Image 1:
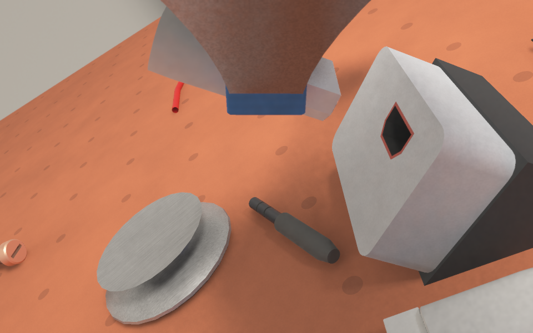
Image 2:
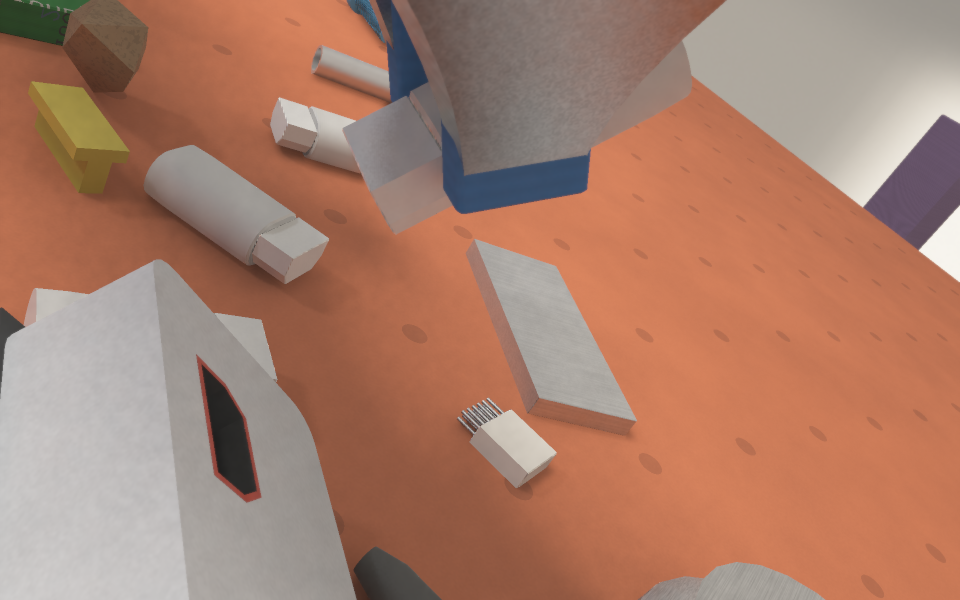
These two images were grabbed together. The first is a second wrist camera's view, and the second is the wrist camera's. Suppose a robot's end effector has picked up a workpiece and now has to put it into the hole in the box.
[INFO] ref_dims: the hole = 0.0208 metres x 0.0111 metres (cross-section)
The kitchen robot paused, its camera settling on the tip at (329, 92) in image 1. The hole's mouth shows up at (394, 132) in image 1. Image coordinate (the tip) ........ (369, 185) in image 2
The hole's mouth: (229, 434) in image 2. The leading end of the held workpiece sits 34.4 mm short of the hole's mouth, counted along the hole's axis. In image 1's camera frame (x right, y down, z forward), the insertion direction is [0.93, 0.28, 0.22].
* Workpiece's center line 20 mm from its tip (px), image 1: (262, 70)
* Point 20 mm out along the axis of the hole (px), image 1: (343, 114)
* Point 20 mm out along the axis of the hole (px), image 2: (352, 370)
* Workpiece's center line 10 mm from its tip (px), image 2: (428, 155)
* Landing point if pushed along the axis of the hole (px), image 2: (165, 291)
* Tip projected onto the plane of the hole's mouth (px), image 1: (433, 129)
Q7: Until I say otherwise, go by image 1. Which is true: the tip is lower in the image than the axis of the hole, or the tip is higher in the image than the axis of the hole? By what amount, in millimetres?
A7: 4.8 mm higher
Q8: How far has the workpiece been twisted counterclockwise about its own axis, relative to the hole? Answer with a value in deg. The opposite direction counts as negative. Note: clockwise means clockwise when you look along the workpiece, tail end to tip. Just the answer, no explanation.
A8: -4
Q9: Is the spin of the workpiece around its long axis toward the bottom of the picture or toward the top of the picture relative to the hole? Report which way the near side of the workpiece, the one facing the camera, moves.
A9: Down
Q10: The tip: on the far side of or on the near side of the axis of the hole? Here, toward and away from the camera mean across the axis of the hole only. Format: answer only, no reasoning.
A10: Near side
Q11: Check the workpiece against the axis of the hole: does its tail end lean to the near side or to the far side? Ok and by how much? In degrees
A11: 0°
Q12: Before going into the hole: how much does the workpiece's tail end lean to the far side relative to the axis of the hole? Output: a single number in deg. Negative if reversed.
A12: 0
